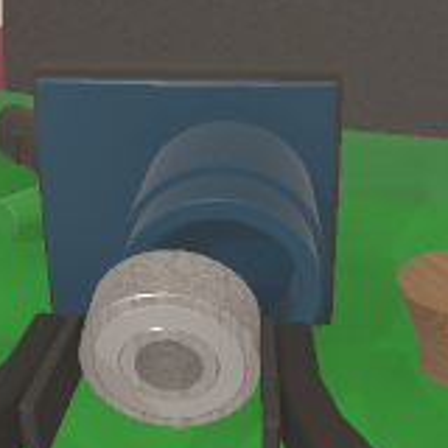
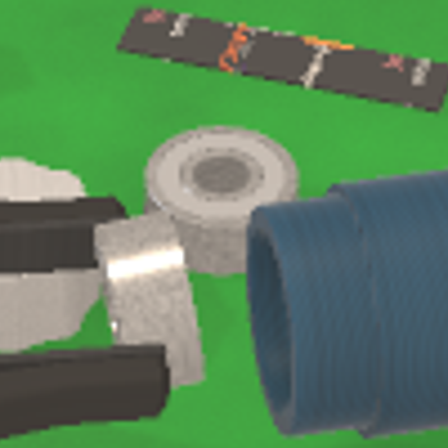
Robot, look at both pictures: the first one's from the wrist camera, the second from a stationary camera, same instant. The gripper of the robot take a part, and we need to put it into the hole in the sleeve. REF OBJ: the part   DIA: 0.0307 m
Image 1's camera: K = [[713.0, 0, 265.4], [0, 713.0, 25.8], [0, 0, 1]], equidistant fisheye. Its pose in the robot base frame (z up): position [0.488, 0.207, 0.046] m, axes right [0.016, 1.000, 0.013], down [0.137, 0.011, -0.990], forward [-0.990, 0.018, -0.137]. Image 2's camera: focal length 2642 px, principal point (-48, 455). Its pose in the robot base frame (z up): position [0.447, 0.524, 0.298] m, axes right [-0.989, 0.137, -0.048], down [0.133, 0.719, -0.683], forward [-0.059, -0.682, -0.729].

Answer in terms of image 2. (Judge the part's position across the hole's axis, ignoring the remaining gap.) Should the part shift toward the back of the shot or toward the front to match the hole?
Toward the front

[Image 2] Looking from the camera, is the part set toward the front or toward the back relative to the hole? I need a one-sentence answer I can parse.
It is set toward the back.
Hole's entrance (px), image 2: (270, 321)
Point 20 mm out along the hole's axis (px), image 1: (214, 347)
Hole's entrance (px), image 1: (219, 293)
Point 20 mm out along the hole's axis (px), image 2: (157, 336)
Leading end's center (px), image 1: (175, 319)

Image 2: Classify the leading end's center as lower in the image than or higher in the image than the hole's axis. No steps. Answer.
Higher

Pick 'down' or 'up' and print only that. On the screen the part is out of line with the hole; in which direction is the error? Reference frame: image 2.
up
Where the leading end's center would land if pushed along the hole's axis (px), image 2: (261, 285)
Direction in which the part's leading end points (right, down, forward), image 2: [0.98, -0.21, -0.02]
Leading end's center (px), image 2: (184, 295)
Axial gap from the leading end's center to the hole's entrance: 13.6 mm
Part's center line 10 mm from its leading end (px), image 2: (129, 308)
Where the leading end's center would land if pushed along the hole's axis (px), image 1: (182, 284)

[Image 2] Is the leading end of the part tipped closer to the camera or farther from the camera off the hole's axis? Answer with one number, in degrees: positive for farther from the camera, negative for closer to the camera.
-4

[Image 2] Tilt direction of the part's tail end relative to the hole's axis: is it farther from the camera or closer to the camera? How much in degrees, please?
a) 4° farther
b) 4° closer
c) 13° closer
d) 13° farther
a
